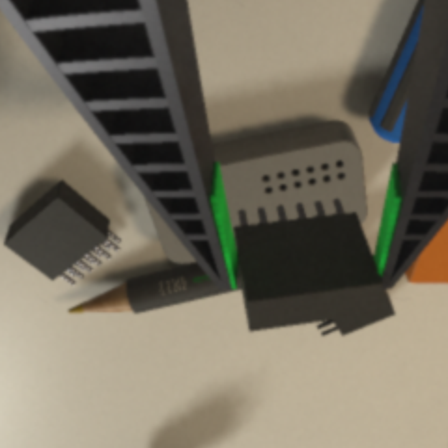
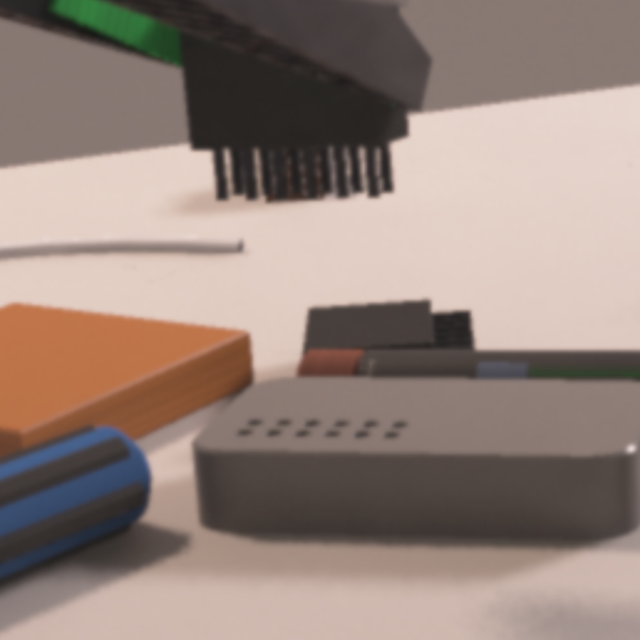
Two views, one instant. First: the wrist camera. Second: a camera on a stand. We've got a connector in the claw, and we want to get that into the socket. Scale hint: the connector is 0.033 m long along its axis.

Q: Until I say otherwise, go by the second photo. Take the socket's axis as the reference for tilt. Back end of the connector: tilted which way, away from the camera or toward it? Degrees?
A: Away from the camera, 5°
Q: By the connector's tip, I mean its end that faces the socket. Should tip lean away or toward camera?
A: away
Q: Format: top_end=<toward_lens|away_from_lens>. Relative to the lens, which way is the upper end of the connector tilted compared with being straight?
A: top_end=away_from_lens
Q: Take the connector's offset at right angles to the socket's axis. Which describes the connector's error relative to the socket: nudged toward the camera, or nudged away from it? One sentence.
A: It's nudged toward the camera.
